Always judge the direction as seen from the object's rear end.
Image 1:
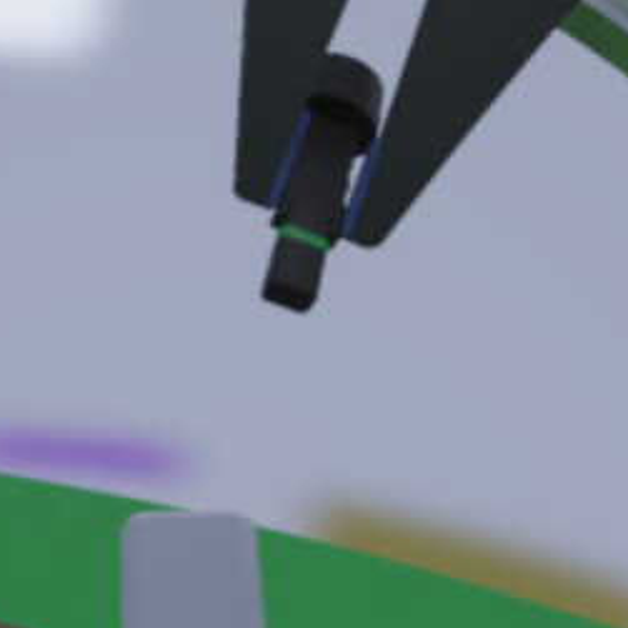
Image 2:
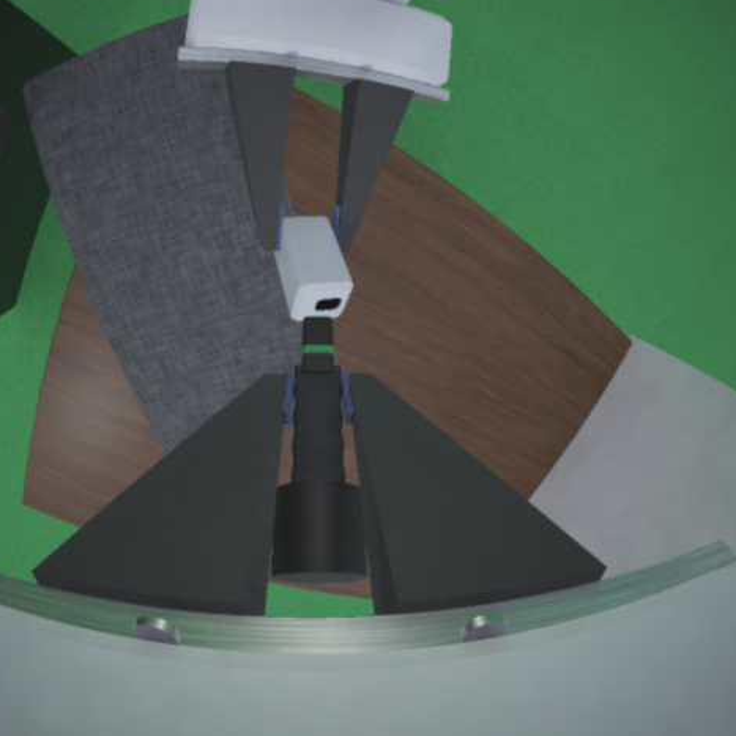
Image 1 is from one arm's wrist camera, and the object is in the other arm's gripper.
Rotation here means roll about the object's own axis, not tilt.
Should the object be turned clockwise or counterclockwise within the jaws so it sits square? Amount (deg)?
0.0°
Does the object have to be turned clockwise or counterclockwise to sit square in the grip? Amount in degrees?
0.0°
